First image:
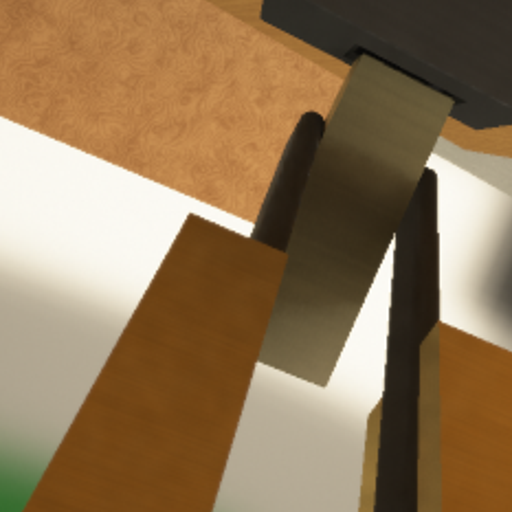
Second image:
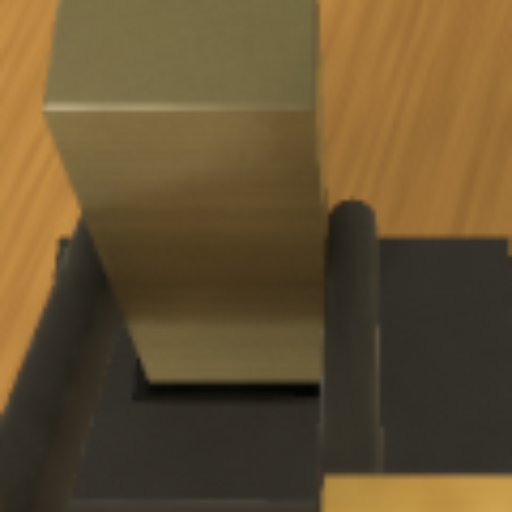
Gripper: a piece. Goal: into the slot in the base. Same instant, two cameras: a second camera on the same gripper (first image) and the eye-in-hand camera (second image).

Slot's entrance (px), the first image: [403, 78]
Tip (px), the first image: [403, 79]
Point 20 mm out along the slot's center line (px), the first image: [367, 154]
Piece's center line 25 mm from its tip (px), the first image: [358, 175]
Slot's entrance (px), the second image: [244, 340]
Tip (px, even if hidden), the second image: [242, 337]
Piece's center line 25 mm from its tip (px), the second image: [226, 258]
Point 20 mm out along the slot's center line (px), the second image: [232, 278]
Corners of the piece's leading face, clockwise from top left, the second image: [160, 296], [328, 296], [327, 379], [153, 379]
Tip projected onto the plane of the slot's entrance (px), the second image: [242, 337]
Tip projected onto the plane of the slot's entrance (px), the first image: [403, 78]

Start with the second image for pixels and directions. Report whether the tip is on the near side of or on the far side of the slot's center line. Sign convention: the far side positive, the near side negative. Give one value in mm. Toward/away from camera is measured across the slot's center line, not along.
0.4

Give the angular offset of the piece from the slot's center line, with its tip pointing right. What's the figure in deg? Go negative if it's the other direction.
0

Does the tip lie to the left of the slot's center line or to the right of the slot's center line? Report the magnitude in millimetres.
Left, 0.2 mm

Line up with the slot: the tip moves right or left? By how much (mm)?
Right, 0.2 mm

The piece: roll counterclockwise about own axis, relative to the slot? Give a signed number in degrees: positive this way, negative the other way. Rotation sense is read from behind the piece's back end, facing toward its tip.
0
